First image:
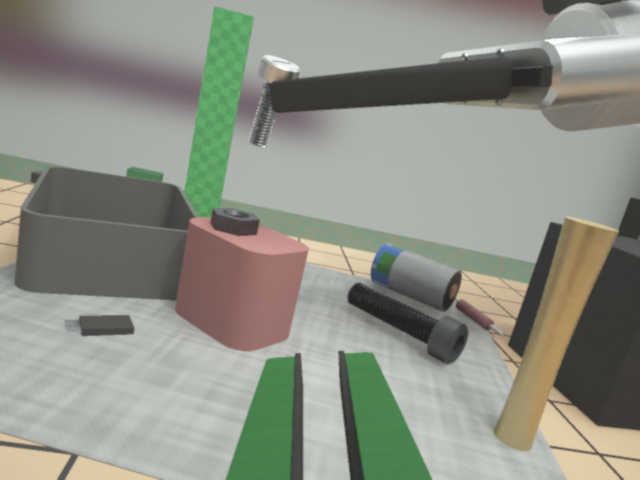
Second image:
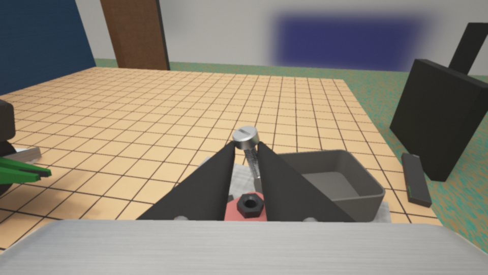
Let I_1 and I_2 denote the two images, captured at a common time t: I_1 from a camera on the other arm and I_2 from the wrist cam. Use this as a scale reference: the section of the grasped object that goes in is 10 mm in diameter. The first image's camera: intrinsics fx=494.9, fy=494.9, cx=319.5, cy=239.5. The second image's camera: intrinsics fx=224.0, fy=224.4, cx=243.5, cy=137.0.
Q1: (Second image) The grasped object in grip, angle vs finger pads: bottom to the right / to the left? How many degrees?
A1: Right, 16°

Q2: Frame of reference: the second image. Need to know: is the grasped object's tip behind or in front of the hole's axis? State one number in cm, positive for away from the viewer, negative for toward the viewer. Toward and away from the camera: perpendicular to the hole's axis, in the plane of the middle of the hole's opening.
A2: -0.44

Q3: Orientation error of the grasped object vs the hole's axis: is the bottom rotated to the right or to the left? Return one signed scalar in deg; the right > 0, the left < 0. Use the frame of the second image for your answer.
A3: 15

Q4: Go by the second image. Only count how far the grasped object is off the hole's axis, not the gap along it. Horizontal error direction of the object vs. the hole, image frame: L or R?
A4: R

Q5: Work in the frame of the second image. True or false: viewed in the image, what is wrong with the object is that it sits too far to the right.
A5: True

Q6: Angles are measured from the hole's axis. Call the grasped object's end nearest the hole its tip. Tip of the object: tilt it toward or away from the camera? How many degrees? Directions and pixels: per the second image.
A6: Toward, 4°
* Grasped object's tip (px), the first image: [257, 143]
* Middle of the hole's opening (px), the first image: [236, 213]
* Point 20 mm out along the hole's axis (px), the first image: [243, 176]
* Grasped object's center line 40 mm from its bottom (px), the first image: [280, 67]
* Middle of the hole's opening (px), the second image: [250, 202]
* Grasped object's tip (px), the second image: [257, 174]
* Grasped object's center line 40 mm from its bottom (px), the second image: [244, 134]
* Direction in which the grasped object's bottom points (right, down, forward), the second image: [0.27, 0.80, 0.53]
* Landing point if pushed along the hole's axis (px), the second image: [256, 206]
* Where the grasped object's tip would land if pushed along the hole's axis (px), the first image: [244, 212]

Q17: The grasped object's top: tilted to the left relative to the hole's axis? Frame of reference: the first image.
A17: No

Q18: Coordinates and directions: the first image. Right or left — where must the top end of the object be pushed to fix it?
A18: It must be pushed to the left.

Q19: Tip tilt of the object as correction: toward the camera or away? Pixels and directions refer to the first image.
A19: As correction, the tip should be tilted 15° toward the camera.

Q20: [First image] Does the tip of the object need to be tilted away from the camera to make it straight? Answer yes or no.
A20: no

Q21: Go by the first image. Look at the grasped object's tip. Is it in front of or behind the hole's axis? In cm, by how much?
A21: Behind, 0.59 cm

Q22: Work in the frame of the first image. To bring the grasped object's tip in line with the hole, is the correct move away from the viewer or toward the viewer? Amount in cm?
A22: Toward, 0.59 cm
